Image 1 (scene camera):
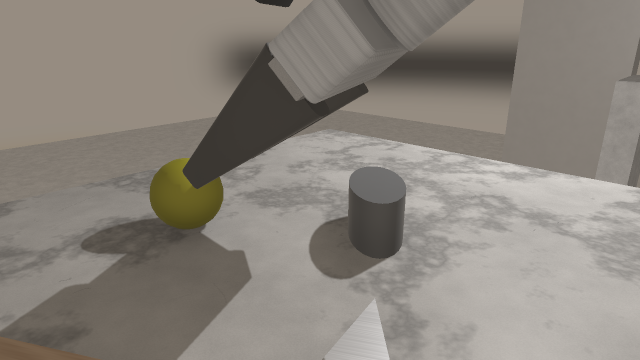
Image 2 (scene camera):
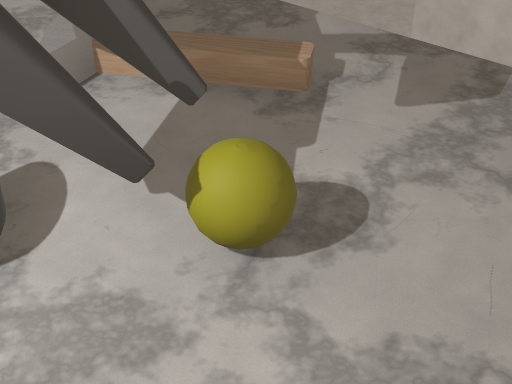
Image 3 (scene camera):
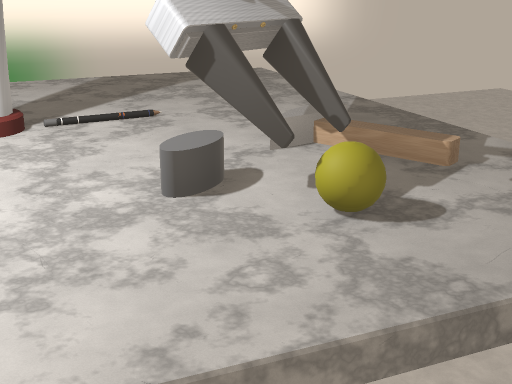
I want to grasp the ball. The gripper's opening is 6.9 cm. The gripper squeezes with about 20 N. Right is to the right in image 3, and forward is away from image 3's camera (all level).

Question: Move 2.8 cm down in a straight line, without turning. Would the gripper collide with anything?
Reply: No
